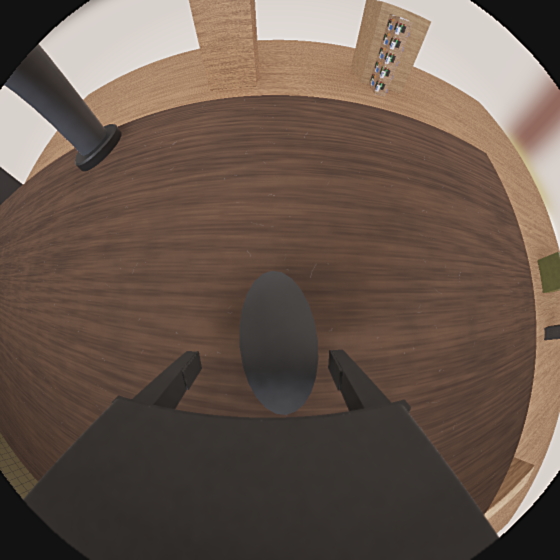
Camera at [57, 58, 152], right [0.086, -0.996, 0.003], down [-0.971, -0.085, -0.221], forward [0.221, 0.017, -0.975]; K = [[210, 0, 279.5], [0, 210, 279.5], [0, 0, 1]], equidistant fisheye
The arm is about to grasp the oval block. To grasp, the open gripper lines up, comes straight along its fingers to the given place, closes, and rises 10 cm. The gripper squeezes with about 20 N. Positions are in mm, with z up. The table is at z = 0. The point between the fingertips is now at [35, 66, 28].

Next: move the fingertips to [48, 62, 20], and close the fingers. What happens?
It's held firmly, and lifts cleanly.

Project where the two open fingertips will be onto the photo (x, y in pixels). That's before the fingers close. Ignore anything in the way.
[212, 339] and [333, 337]

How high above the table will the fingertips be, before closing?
20 mm
